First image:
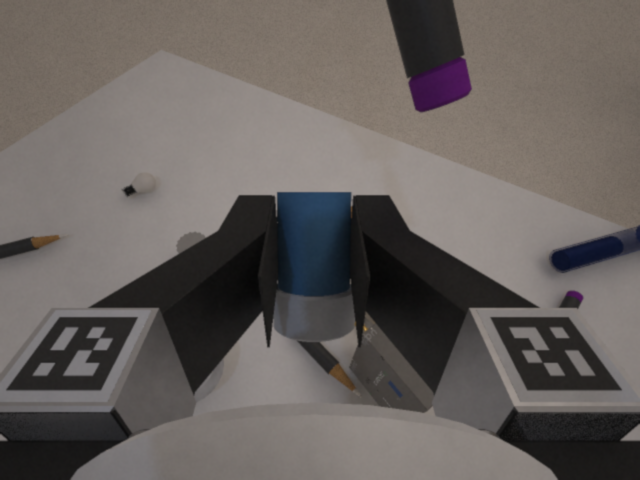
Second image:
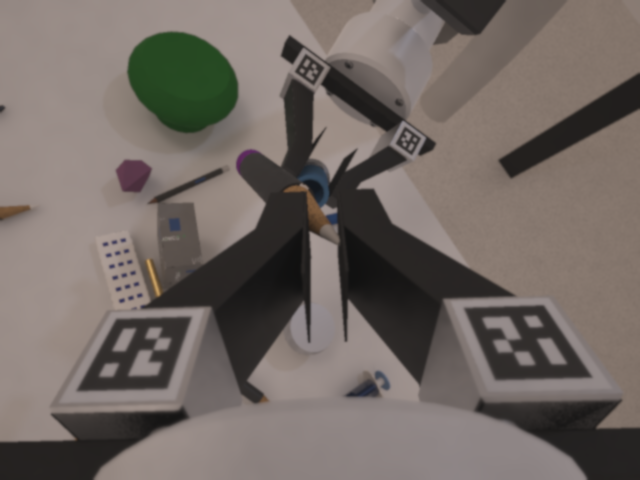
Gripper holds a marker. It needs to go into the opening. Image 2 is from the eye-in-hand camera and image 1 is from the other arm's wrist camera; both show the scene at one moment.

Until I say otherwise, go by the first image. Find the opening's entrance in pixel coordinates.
[314, 191]
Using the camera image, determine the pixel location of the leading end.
[443, 103]
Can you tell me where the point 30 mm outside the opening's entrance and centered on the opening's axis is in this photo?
[314, 74]
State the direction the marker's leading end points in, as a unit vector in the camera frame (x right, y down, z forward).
[0.36, 0.87, 0.32]
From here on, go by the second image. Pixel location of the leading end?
[250, 164]
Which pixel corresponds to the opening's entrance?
[310, 193]
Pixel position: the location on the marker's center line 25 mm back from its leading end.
[266, 178]
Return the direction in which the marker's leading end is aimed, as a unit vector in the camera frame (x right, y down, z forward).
[-0.40, -0.41, 0.82]
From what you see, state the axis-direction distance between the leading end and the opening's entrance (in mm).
22
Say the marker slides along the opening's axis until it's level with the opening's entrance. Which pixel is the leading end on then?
[258, 155]
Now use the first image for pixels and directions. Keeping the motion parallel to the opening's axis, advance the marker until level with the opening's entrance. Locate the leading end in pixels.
[439, 191]
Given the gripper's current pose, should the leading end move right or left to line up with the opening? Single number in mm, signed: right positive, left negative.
-33
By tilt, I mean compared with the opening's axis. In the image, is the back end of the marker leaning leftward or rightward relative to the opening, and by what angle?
Leftward, 19°
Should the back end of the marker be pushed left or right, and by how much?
Right, 19°
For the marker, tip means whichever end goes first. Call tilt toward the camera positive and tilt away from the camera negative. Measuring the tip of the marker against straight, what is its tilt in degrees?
-15°
